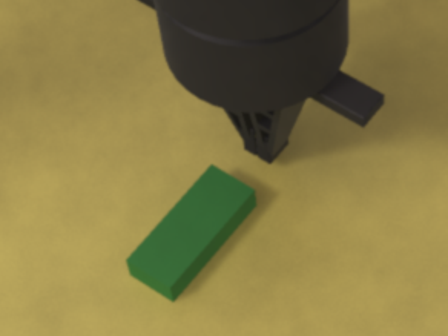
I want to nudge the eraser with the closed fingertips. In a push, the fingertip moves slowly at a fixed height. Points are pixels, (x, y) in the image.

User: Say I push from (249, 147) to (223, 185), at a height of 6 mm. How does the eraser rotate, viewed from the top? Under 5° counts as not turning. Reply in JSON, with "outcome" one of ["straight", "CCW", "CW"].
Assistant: {"outcome": "straight"}
